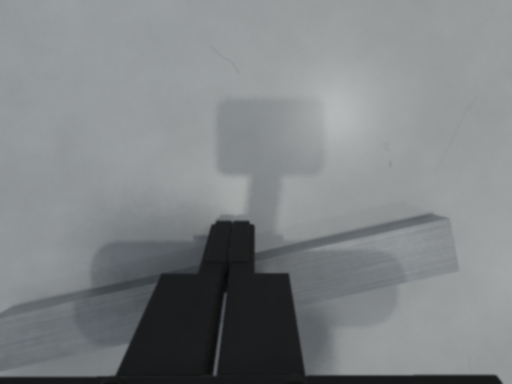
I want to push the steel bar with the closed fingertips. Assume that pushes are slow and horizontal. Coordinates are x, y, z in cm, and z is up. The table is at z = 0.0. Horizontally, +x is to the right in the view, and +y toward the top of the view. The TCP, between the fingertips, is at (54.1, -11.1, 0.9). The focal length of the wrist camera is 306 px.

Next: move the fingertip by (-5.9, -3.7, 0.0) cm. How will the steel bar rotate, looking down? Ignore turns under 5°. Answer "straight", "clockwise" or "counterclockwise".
counterclockwise

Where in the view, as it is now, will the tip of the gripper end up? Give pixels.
(100, 317)

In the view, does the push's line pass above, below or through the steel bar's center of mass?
Above it

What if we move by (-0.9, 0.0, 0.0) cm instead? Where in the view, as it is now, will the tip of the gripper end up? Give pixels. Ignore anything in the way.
(212, 234)

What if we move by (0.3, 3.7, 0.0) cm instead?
(240, 149)

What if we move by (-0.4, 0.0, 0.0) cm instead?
(223, 234)
